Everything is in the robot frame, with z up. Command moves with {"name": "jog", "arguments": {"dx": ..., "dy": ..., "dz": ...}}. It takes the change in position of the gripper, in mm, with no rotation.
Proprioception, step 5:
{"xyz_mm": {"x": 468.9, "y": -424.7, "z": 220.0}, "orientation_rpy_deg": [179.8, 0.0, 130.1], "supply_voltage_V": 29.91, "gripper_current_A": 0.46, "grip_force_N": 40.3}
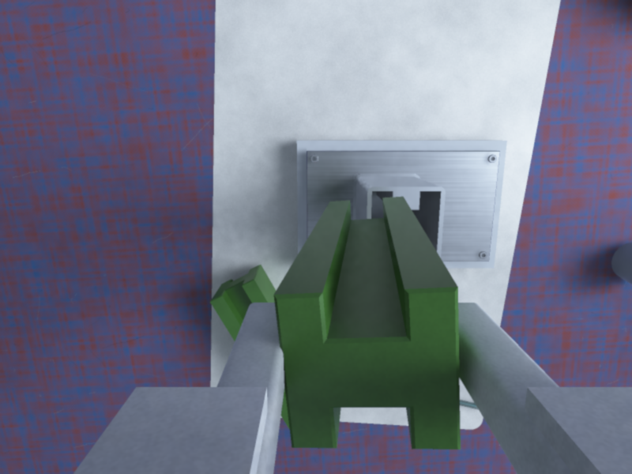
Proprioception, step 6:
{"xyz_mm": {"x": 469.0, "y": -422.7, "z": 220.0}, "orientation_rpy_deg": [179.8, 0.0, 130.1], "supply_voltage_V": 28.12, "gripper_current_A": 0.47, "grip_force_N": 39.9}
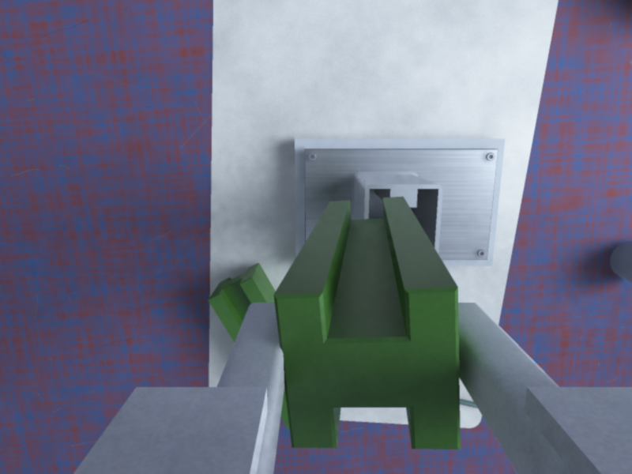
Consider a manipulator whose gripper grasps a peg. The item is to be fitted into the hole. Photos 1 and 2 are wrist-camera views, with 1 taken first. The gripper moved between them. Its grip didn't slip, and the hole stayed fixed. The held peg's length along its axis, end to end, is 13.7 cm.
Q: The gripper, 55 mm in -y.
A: {"name": "jog", "arguments": {"dx": 0.0, "dy": -55.0, "dz": 0.0}}
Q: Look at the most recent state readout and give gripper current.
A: 0.47 A
